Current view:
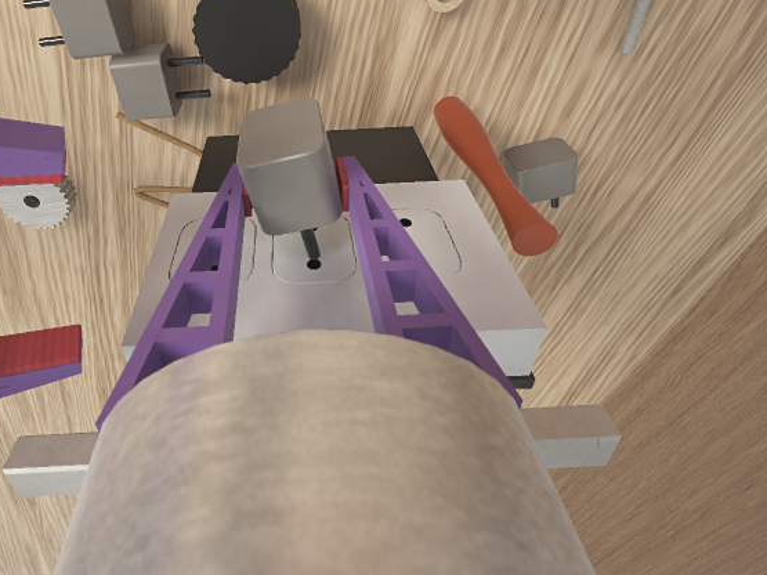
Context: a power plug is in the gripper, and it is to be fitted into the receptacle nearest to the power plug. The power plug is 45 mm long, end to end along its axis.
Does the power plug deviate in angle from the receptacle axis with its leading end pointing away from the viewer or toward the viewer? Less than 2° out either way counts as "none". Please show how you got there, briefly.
Leading end at (312, 237)
30 mm back along its center line: (291, 168)
If it were straight, that would be at (310, 165)
The difference has a component of 0.2 px toward the viewer
At about 1.75 px/mm, that's 0.2 / 1.75 = 0.1 mm
Its back end leans asin(0.1 / 30) = 0° that way
Answer: none
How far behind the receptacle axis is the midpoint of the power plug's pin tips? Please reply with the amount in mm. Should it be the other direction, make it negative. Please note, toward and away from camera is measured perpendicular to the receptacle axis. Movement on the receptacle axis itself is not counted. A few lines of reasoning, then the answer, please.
Leading end at (312, 237), receptacle at (312, 244)
Gap along the axis ≈ 3.5 mm
Pushed straight in, it lands at (313, 244)
Its miss has a component of 0.4 px away from the viewer
Scale that way ≈ 1.96 px/mm
Offset = 0.4 / 1.96 = 0.2 mm
Answer: 0.2
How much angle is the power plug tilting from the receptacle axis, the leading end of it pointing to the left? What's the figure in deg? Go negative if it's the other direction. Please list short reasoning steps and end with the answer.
Leading end at (312, 237)
30 mm back along its center line: (291, 168)
If it were straight, that would be at (310, 165)
The difference has a component of 18.6 px to the left
At about 3.16 px/mm, that's 18.6 / 3.16 = 5.9 mm
Its back end leans asin(5.9 / 30) = 11° that way, so its leading end points to the right
Answer: -11
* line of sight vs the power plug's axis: 49°
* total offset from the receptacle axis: 0.3 mm
